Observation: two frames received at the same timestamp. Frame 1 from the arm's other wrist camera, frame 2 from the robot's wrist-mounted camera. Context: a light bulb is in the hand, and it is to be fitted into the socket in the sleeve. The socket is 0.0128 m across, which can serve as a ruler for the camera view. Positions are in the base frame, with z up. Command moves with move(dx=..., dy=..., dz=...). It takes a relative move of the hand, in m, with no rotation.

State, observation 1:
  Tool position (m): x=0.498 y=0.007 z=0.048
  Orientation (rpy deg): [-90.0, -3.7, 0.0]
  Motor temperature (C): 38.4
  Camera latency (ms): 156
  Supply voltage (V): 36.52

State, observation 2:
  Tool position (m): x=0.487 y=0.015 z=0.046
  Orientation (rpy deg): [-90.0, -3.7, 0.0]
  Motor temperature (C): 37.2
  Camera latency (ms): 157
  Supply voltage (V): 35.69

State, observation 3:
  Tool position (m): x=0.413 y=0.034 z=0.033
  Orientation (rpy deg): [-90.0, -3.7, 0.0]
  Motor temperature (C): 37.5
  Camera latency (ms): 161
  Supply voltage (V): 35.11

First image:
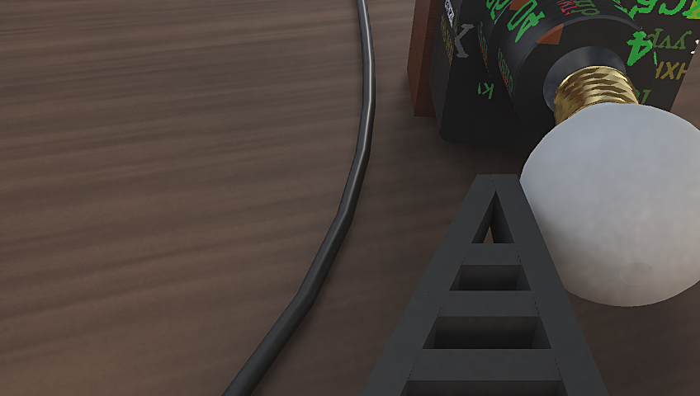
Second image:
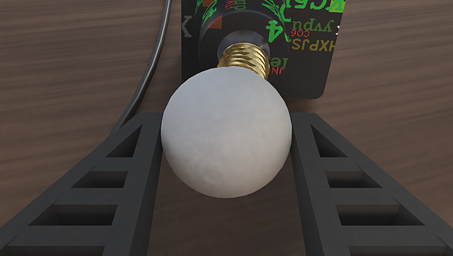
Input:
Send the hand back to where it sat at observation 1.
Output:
move(dx=0.085, dy=-0.027, dz=0.015)

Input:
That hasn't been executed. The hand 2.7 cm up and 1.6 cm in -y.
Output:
move(dx=0.000, dy=-0.016, dz=0.027)
